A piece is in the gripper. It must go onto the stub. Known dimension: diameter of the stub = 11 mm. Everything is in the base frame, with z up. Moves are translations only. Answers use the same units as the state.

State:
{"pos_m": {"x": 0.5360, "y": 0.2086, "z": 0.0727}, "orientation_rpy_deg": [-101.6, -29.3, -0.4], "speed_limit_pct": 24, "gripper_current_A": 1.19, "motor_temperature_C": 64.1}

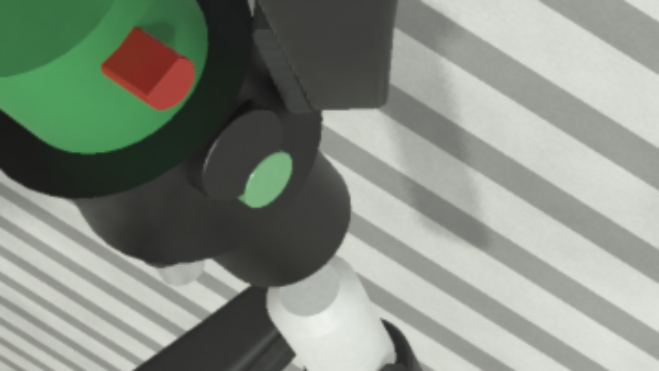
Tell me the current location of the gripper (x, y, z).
{"x": 0.5360, "y": 0.2086, "z": 0.0727}
